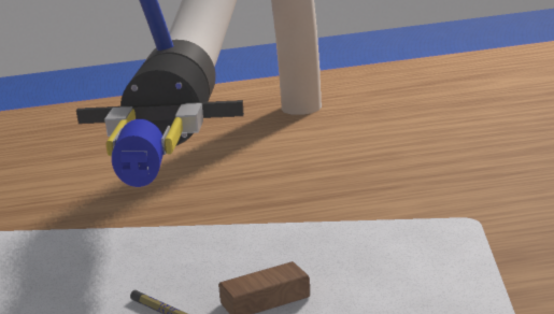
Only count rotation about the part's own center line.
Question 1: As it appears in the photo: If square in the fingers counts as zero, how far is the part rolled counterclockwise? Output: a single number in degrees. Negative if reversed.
-4
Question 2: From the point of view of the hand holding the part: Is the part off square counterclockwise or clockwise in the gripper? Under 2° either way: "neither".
Counterclockwise
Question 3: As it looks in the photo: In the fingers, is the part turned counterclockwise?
No
